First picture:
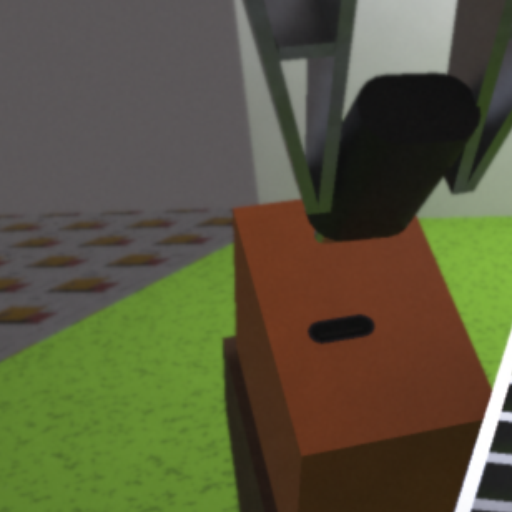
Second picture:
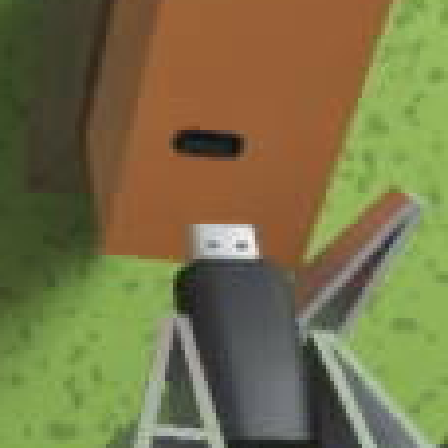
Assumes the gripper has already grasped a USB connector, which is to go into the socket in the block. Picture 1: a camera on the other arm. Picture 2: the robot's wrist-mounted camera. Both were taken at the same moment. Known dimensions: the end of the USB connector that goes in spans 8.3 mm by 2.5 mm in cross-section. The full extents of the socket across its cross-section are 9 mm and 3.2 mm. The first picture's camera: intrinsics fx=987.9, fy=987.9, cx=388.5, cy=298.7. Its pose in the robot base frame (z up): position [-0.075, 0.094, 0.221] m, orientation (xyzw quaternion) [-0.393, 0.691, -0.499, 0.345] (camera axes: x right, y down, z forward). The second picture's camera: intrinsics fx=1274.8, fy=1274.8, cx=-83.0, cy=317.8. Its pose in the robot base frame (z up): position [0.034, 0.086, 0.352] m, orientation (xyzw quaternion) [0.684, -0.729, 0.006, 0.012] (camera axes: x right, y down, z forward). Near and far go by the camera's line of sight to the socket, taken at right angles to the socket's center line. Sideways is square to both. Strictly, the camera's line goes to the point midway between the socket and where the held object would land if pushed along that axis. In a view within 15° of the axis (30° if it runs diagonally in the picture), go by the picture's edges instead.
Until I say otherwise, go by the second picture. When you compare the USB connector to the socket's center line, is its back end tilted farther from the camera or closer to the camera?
farther
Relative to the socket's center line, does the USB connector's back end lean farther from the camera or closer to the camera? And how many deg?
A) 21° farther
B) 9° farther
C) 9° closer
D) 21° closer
A
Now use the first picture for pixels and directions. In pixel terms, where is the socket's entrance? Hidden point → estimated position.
[341, 328]
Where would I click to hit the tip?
[344, 233]
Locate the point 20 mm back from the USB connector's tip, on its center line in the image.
[388, 160]
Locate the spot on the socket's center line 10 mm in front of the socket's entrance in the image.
[346, 284]
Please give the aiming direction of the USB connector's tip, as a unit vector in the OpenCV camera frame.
[-0.29, 0.35, 0.89]
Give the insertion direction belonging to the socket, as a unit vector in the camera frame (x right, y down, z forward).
[-0.10, 0.64, 0.76]
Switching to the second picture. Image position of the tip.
[220, 229]
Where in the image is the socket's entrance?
[207, 143]
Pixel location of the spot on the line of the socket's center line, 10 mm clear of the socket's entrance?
[218, 180]
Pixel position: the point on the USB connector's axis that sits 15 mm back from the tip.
[239, 332]
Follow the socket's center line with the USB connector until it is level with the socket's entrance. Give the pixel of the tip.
[197, 147]
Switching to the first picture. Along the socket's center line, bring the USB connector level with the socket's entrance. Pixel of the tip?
[334, 334]
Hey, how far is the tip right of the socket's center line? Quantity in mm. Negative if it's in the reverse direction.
-1.0
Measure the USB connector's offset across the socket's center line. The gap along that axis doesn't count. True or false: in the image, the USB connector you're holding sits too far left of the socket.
True
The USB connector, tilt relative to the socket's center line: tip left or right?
left
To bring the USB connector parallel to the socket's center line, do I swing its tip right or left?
right
